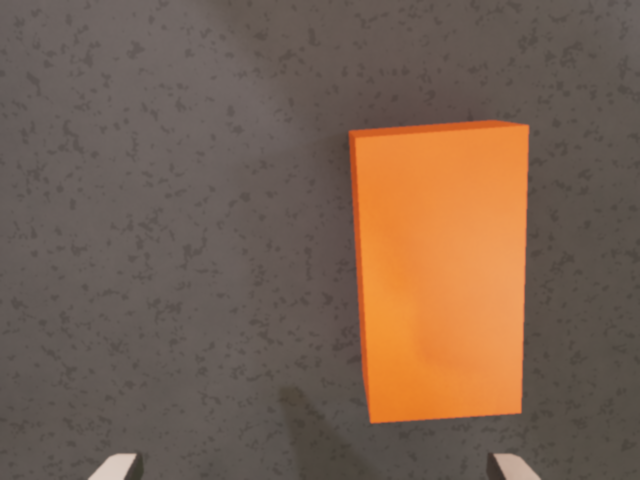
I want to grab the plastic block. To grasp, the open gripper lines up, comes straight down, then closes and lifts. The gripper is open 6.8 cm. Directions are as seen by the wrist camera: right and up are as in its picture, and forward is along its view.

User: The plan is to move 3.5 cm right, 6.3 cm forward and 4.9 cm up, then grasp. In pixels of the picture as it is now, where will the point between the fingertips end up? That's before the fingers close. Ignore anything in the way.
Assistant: (428, 225)

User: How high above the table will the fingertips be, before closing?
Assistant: 0.8 cm

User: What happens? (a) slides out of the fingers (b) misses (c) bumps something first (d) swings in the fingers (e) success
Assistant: e
